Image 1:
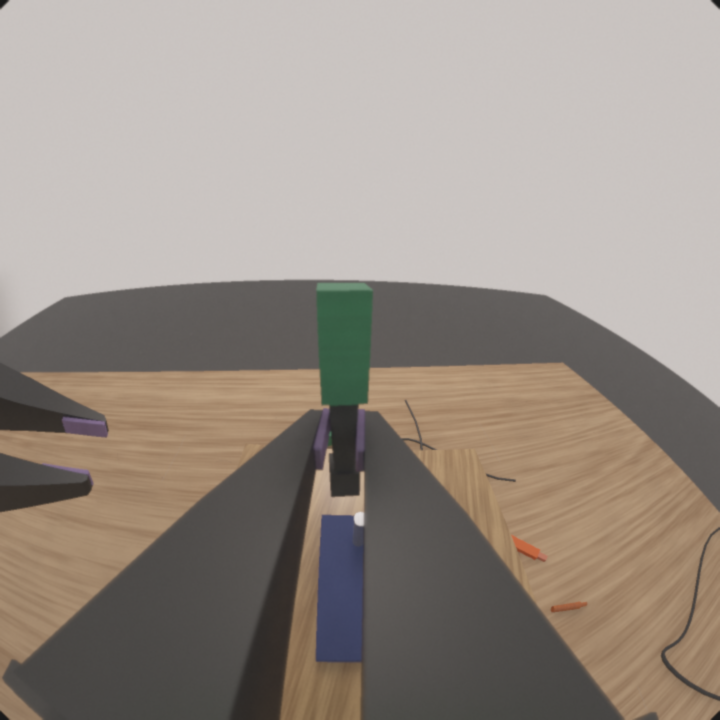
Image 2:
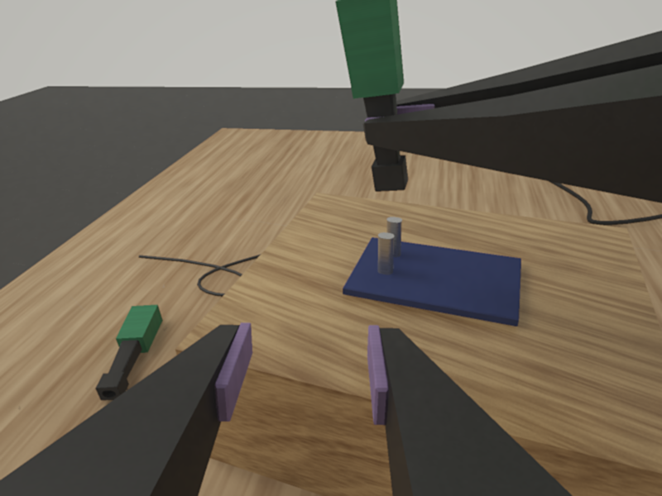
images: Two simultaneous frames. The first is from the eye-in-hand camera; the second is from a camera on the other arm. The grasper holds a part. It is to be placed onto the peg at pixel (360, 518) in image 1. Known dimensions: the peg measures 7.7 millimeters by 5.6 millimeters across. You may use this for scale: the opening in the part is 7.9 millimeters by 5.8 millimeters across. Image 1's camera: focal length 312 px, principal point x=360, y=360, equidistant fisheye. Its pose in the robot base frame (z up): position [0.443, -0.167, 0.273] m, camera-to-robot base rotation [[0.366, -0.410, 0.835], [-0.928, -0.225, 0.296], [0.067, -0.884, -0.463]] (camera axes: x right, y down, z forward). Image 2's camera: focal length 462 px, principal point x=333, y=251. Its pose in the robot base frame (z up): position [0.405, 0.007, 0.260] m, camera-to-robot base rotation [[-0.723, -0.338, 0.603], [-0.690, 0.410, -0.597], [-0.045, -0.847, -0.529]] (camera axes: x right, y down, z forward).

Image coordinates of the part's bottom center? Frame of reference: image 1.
x=344, y=485

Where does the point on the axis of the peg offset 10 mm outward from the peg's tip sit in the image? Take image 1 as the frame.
x=362, y=506

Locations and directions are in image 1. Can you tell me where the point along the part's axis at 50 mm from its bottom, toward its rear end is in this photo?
x=342, y=362

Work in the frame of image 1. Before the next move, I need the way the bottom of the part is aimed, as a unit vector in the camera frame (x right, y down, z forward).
[-0.01, 0.94, 0.34]

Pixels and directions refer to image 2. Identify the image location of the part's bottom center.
x=391, y=185

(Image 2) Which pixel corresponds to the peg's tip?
x=386, y=235

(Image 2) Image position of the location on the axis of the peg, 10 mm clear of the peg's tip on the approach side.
x=386, y=217

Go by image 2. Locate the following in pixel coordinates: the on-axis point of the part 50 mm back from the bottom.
x=375, y=63

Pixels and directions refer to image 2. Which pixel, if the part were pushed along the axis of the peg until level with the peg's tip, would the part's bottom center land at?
x=390, y=245

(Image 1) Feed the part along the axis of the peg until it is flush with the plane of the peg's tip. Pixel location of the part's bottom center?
x=342, y=526

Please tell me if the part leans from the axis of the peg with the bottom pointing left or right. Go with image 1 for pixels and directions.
right

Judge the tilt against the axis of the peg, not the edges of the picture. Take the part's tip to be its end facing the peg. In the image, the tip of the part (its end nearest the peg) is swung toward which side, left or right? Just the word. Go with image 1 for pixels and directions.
right

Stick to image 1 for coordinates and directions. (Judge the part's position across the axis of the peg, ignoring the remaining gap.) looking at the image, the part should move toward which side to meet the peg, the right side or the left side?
the right side

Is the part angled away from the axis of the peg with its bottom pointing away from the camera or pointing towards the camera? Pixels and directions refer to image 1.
towards

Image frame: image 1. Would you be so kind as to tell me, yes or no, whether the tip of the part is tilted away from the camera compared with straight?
No

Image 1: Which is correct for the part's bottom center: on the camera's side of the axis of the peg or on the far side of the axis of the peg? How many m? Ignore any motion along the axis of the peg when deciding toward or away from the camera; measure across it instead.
camera's side, 0.0050 m

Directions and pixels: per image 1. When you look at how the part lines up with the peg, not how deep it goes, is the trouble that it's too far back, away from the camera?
No

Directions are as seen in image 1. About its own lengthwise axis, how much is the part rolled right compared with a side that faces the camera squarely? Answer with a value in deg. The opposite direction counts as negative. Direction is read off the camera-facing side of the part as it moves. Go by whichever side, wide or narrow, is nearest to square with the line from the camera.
3

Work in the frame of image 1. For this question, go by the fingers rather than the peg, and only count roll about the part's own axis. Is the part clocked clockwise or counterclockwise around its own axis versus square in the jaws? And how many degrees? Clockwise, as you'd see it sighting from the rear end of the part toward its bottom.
counterclockwise, 7 degrees
